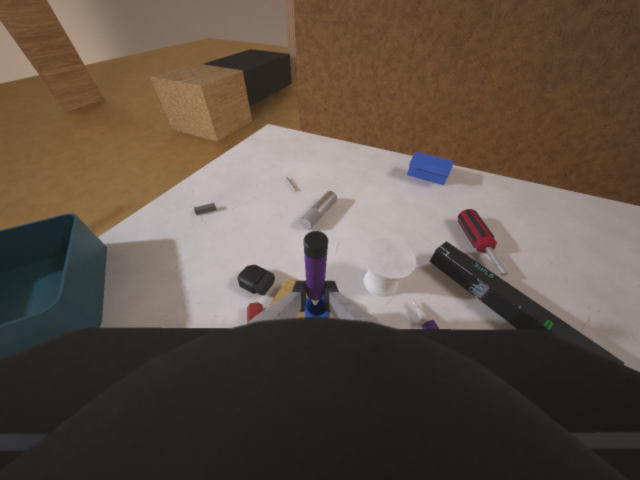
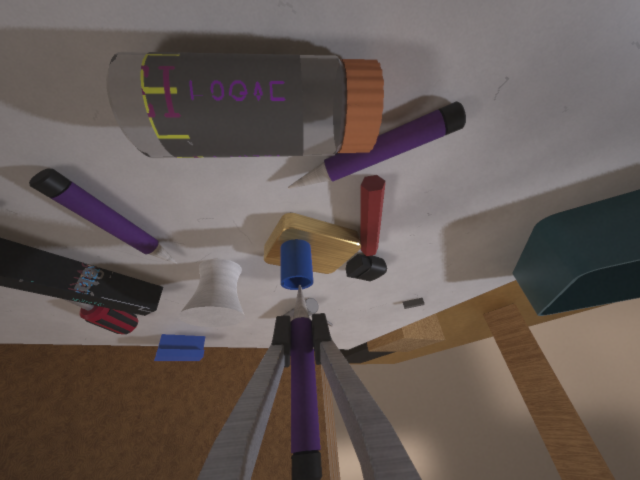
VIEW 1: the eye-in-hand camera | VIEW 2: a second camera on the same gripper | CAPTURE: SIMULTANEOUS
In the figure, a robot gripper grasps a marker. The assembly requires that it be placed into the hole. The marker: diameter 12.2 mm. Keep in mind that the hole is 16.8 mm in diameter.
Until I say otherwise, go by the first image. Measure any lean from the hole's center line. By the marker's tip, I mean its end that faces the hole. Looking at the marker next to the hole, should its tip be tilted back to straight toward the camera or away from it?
Its tip should be tilted back toward the camera.
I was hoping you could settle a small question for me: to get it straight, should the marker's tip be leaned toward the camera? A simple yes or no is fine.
Yes
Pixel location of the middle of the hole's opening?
(317, 305)
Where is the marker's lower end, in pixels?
(315, 304)
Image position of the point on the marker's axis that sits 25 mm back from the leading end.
(315, 292)
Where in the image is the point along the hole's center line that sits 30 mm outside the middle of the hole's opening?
(317, 284)
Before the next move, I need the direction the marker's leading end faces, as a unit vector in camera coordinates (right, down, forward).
[-0.02, 0.57, 0.82]
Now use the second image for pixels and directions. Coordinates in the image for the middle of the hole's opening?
(297, 283)
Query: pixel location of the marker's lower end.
(299, 285)
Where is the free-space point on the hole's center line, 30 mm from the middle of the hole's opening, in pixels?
(299, 331)
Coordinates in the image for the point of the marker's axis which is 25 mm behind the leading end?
(301, 322)
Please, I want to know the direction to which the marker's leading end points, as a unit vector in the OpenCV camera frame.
[-0.09, -0.73, 0.68]
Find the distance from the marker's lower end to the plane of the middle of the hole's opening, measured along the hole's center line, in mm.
1.8
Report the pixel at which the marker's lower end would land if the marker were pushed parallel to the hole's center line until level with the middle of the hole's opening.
(299, 283)
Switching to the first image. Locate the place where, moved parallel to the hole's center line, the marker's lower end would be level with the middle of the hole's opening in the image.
(315, 305)
